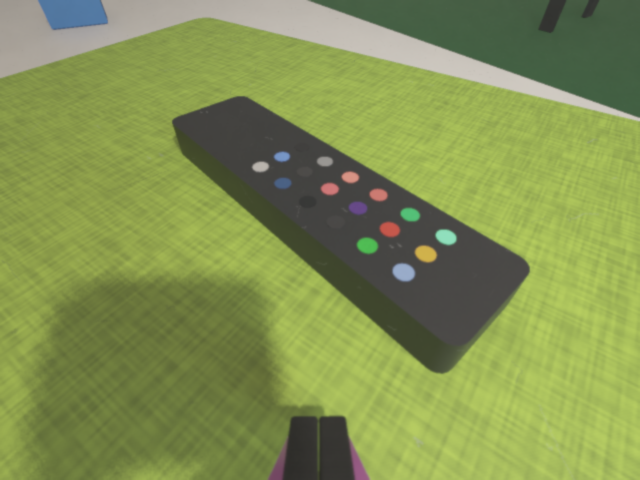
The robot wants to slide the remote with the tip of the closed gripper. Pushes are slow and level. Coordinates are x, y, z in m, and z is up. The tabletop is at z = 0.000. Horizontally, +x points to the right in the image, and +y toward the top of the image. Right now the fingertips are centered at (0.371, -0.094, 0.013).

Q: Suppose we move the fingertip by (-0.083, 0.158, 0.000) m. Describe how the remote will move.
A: It slides along with almost no turn.
